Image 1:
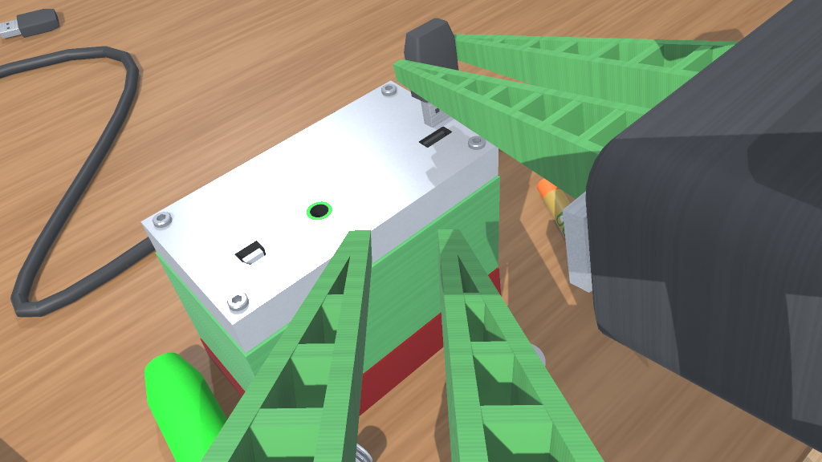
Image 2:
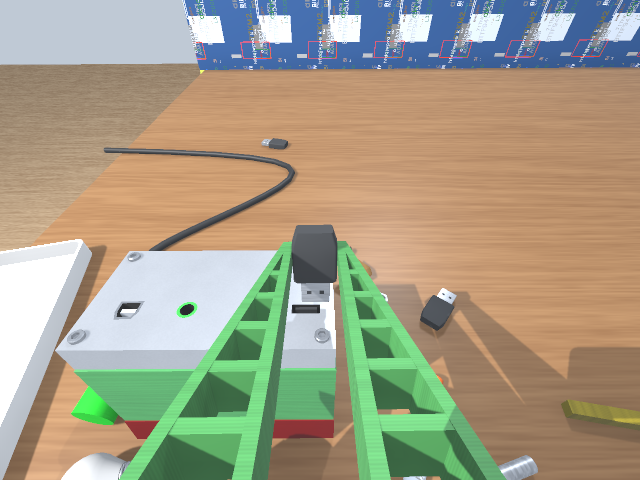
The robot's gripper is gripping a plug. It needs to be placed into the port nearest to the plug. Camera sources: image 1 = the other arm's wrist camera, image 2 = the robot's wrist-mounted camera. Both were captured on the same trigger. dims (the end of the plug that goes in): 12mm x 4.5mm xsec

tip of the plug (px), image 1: [440, 118]
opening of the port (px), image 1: [435, 136]
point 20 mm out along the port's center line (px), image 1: [432, 90]
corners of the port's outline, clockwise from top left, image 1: [418, 141], [443, 126], [452, 131], [427, 148]
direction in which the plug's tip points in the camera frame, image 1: [0.15, 0.74, 0.65]
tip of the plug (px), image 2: [315, 298]
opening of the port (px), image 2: [305, 308]
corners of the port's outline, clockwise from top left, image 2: [292, 304], [320, 304], [320, 313], [291, 313]
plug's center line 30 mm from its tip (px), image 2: [314, 240]
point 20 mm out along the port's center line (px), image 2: [304, 277]
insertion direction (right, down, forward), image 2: [0.01, 0.78, 0.63]
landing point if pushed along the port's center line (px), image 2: [315, 305]
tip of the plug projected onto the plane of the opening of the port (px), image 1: [441, 129]
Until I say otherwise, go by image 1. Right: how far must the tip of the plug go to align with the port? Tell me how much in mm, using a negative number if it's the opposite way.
-2.2
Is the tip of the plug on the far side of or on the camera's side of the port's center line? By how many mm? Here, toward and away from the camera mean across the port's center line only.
far side, 4.2 mm
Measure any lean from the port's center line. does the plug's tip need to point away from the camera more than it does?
yes
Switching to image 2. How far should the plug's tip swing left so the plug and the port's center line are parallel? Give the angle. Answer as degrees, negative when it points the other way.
-0.2
